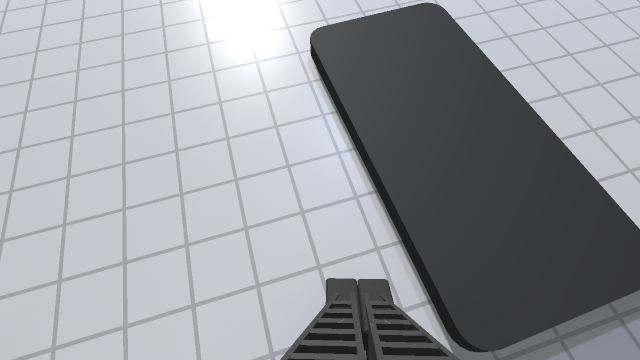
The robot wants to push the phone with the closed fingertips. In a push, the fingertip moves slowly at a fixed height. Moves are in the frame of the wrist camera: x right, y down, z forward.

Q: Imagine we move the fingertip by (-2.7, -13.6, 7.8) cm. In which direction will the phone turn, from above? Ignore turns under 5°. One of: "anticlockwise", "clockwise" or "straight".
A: straight
